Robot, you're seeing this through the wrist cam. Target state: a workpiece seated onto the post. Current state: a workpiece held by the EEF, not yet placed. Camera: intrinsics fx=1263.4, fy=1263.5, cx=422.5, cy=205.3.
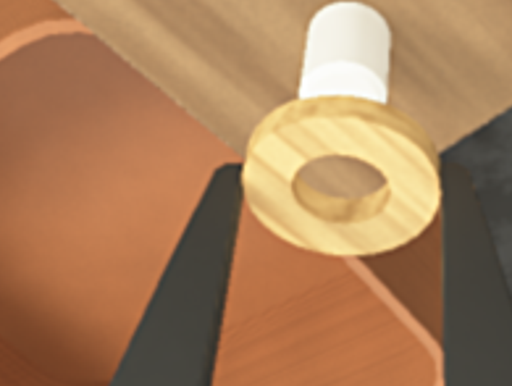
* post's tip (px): (343, 102)
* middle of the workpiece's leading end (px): (344, 164)
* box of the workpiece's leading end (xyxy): [248, 92, 440, 230]
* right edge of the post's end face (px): (378, 105)
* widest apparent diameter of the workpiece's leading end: 193 px
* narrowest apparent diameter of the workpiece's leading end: 136 px
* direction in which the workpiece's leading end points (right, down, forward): [0.04, -0.72, 0.69]
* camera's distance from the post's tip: 17.4 cm
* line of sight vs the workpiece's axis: 45°
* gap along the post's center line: 13 mm
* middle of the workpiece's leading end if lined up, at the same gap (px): (337, 162)
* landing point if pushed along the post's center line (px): (349, 104)

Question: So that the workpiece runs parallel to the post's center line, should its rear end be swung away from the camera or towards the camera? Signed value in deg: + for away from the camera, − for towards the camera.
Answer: -5

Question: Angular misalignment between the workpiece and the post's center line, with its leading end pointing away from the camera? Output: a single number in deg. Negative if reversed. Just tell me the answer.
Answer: -5

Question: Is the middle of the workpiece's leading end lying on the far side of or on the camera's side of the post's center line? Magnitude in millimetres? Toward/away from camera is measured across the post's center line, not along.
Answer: 0 mm
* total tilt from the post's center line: 5°
